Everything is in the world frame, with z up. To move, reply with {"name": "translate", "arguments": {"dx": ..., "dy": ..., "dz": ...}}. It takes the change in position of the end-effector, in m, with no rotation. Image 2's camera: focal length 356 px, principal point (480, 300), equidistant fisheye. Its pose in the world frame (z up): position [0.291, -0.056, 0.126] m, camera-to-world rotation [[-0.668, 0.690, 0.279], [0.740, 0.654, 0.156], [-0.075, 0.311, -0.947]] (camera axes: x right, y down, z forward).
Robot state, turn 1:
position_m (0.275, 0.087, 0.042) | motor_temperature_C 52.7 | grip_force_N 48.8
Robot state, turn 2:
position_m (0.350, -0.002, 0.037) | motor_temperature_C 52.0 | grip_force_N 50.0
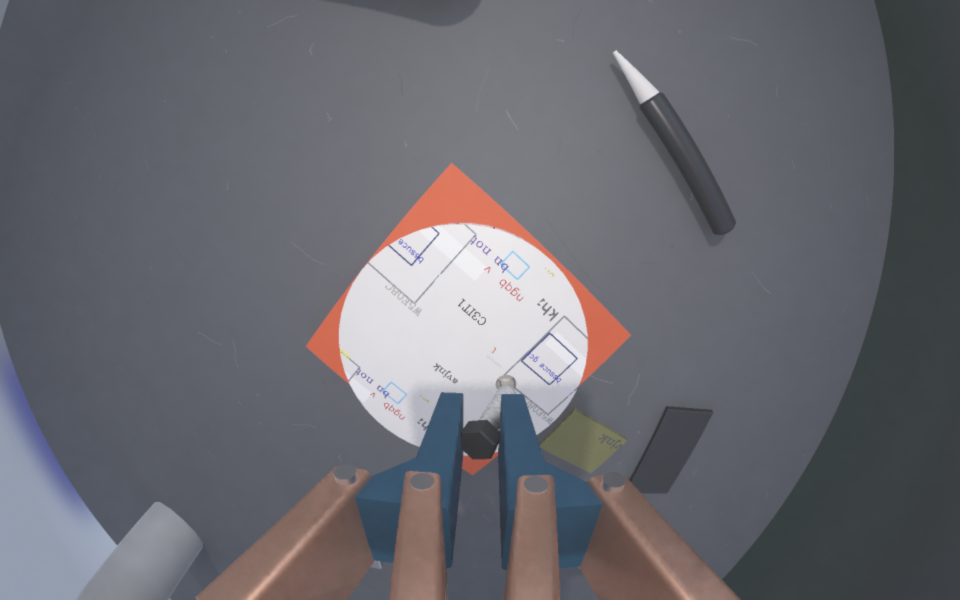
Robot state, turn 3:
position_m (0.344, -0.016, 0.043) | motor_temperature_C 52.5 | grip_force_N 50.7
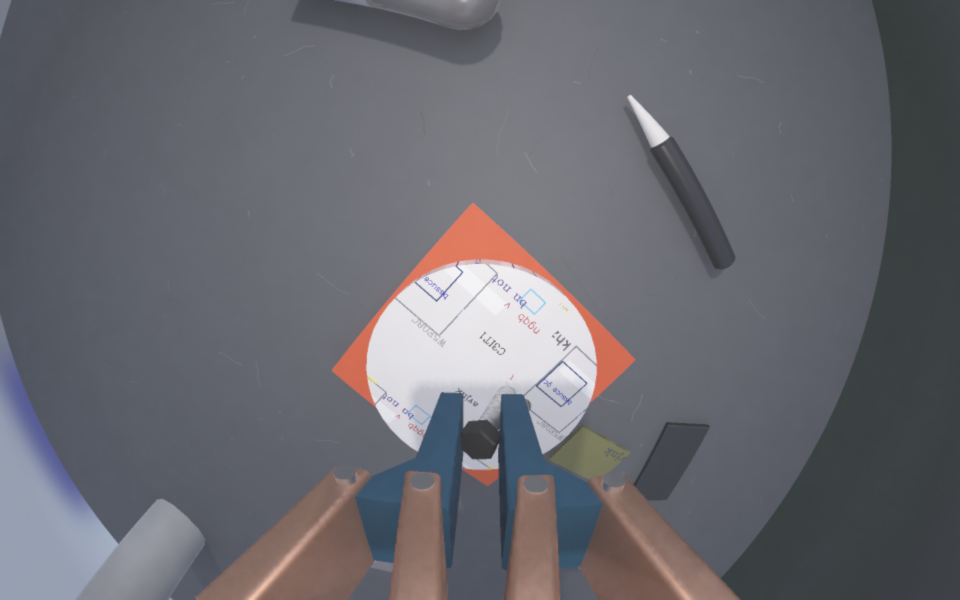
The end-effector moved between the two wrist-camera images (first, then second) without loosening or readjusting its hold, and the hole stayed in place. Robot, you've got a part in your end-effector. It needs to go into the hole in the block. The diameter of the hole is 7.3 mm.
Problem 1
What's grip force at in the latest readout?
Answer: 50.7 N
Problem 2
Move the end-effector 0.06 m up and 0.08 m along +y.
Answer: {"name": "translate", "arguments": {"dx": 0.000, "dy": 0.080, "dz": 0.060}}
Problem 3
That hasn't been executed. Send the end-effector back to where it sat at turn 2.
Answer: {"name": "translate", "arguments": {"dx": 0.006, "dy": 0.014, "dz": -0.006}}
